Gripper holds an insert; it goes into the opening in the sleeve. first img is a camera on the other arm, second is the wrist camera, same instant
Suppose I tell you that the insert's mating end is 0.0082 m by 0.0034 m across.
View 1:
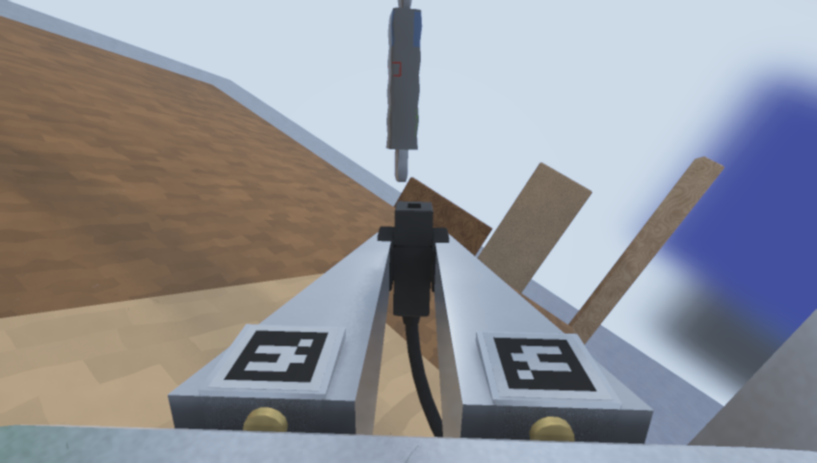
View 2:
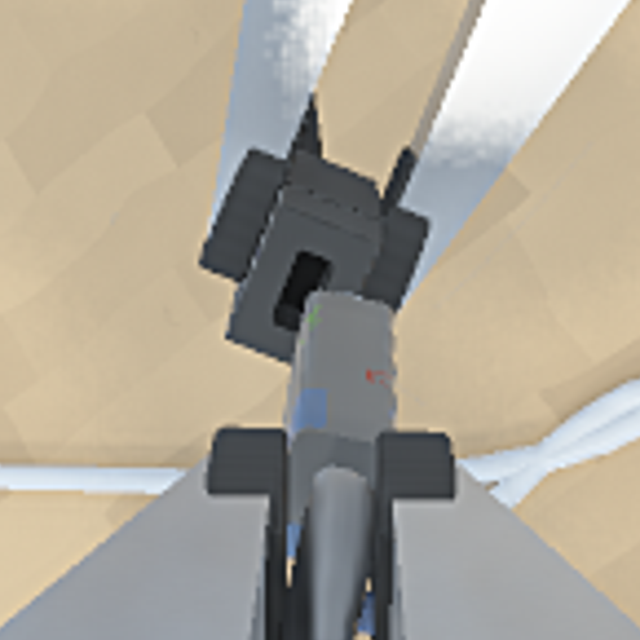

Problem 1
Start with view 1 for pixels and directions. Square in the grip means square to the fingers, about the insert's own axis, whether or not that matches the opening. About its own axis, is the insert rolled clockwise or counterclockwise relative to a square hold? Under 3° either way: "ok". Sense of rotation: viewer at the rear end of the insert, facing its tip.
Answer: Clockwise

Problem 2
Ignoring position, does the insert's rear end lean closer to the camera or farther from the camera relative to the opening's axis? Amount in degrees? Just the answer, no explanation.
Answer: Farther, 1.3°

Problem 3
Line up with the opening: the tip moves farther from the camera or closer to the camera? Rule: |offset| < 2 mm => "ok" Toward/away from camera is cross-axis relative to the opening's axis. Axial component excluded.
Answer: ok

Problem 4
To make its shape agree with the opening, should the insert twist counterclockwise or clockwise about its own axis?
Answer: Clockwise

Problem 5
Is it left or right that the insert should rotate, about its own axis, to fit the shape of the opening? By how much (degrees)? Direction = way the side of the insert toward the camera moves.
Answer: Left, 10.2°
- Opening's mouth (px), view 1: (414, 205)
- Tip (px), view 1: (400, 181)
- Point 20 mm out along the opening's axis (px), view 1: (415, 145)
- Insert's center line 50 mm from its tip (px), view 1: (404, 17)
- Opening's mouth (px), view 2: (302, 292)
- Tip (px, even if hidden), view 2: (342, 324)
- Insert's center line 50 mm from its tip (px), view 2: (332, 497)
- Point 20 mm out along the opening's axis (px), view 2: (298, 342)
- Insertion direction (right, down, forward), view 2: [0.04, -0.32, 0.95]
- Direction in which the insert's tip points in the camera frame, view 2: [0.05, -0.34, 0.94]
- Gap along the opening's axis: 8.2 mm
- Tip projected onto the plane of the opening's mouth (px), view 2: (342, 305)
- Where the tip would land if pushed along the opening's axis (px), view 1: (400, 205)

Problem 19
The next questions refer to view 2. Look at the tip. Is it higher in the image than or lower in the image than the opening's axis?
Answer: Lower

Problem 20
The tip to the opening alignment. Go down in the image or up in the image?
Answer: Up
